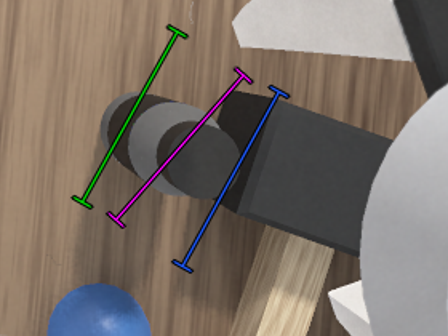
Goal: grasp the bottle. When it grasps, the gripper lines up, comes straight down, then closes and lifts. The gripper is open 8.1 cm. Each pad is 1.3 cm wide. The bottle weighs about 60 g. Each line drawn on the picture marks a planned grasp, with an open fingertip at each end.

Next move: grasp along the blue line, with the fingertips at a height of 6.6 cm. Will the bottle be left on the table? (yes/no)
yes
